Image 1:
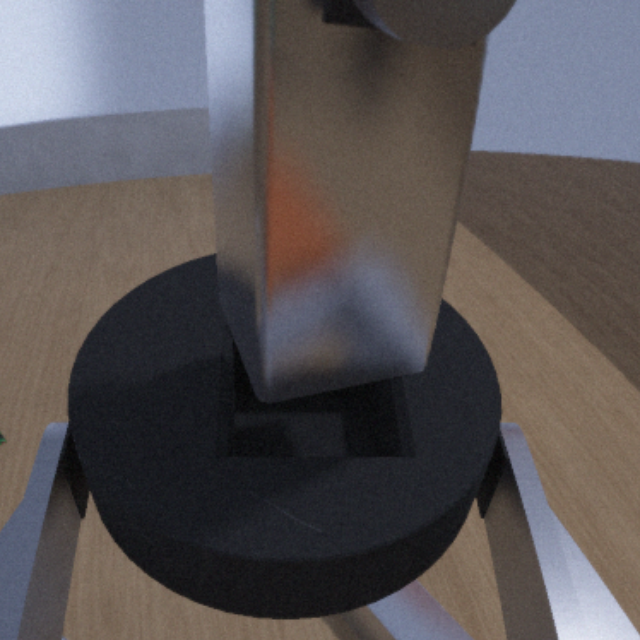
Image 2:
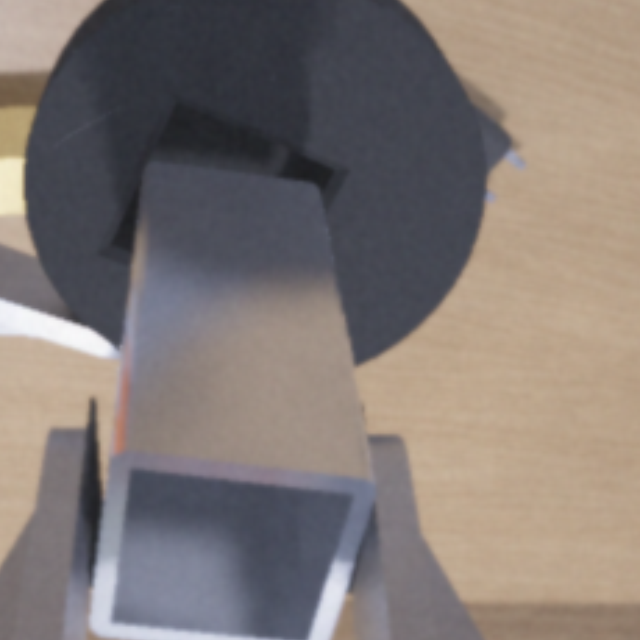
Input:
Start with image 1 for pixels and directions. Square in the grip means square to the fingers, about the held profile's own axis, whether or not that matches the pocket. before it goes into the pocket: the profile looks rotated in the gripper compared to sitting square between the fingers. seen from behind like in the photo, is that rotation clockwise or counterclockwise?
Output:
clockwise

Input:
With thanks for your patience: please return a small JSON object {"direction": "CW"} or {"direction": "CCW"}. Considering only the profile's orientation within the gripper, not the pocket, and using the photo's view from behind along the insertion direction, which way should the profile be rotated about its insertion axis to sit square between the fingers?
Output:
{"direction": "CCW"}

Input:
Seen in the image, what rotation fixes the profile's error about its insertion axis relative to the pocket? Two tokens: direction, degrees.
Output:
clockwise 16

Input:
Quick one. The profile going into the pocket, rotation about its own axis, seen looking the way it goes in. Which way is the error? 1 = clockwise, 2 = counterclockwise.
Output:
2
